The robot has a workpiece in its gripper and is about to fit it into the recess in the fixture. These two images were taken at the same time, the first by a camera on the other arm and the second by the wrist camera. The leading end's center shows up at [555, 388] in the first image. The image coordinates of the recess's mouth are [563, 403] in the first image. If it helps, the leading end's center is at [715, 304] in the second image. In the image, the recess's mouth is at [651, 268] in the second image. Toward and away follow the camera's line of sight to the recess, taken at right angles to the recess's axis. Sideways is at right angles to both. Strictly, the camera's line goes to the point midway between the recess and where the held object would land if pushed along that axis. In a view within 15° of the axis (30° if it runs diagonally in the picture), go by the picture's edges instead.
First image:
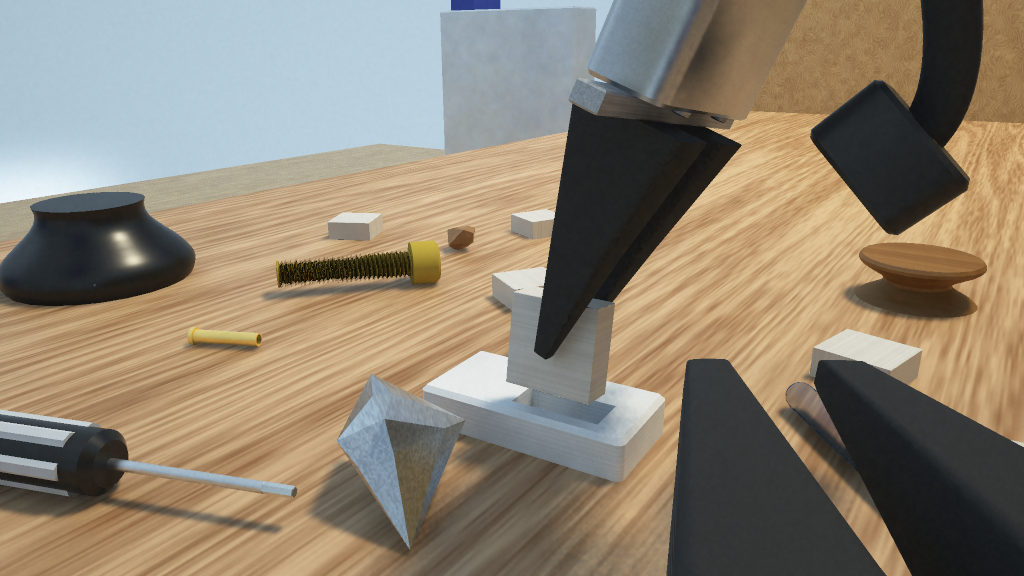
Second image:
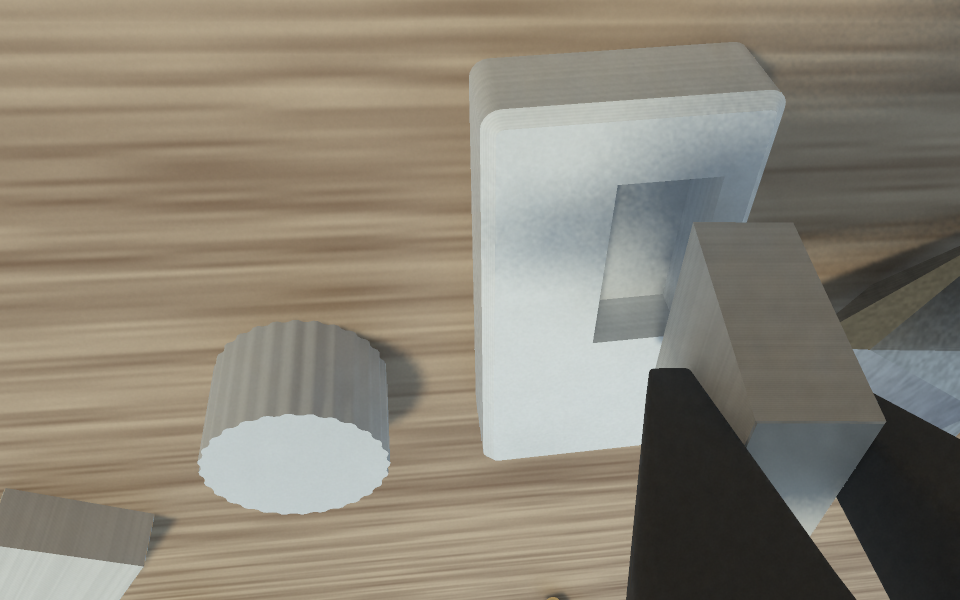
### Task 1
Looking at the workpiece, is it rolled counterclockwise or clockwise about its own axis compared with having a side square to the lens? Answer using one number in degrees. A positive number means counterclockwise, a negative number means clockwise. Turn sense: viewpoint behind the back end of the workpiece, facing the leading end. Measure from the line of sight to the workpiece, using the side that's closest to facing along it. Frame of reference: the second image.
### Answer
-23.8
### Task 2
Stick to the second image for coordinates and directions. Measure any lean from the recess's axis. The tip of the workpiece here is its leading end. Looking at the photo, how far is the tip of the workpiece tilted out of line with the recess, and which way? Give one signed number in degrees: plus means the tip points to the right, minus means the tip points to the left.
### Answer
6.0°
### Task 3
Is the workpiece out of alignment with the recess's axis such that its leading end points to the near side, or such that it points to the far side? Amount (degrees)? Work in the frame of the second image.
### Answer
far side, 4.3°
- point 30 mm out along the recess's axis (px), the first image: [564, 323]
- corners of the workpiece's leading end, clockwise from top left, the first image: [506, 381], [525, 372], [604, 394], [588, 405]
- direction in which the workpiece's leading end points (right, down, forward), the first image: [-0.08, 0.97, 0.22]
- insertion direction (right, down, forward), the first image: [0.01, 0.95, 0.32]
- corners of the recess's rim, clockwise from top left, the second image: [617, 185], [724, 176], [679, 334], [592, 343]
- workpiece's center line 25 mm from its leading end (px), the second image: [761, 451]
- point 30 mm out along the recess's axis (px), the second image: [719, 432]
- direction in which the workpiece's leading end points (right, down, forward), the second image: [0.01, -0.71, 0.71]
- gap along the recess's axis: 8.9 mm
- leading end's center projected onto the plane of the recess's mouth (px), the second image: [696, 263]
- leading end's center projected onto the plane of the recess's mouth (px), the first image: [554, 411]
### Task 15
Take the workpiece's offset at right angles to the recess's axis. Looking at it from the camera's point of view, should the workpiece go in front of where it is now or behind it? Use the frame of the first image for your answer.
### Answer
behind
